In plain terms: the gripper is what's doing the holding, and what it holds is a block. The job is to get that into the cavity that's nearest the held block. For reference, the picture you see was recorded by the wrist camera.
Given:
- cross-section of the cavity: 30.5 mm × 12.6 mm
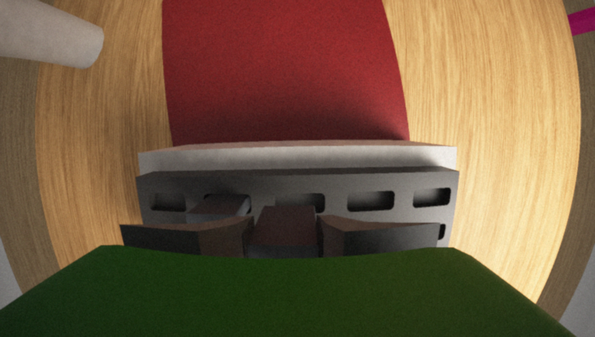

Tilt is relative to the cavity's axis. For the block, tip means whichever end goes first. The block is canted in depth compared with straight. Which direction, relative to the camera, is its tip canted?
Toward the camera
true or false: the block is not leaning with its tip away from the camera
true
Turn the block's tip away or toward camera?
away
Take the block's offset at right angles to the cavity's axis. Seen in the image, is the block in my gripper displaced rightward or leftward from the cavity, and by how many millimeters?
Leftward, 5.3 mm
